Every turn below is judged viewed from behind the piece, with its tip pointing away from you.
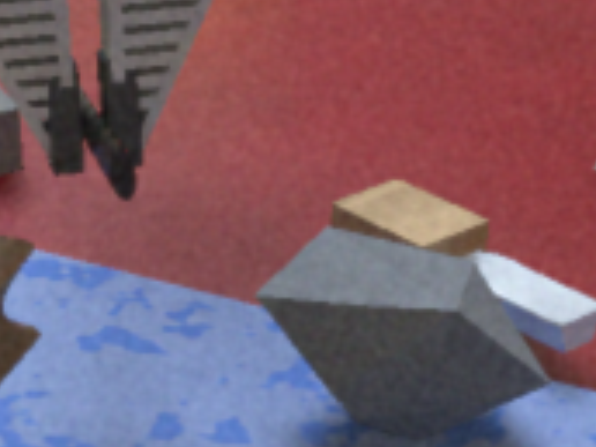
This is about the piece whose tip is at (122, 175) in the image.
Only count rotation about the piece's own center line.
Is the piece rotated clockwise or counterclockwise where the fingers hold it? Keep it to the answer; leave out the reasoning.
clockwise
